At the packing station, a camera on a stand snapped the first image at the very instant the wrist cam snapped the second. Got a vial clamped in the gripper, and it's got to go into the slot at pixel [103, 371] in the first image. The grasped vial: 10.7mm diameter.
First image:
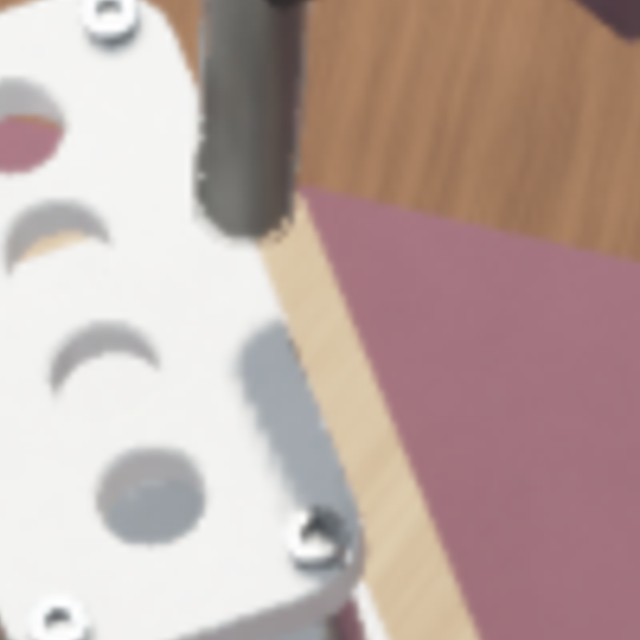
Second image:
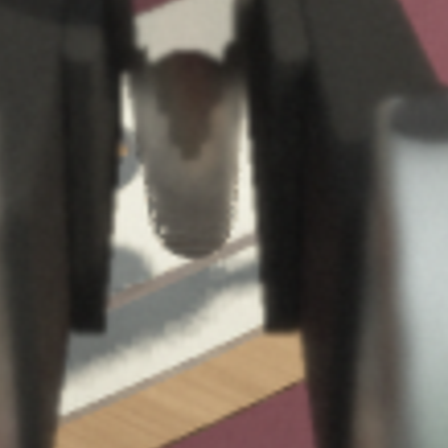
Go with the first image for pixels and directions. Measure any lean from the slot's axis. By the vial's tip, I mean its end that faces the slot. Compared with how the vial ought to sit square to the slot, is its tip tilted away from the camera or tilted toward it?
Away from the camera
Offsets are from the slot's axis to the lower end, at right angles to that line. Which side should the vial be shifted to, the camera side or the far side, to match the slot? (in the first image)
The camera side, 6.4 mm.
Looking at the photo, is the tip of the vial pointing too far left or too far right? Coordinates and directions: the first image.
It's pointing too far left.
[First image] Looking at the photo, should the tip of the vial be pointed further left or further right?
It should be pointed further right.
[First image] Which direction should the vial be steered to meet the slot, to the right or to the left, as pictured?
It should be steered to the left.
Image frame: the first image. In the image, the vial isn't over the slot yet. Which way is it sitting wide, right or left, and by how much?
Right, 18.7 mm
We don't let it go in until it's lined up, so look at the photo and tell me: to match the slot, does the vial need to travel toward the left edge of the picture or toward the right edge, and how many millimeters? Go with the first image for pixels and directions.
Toward the left edge, 18.7 mm
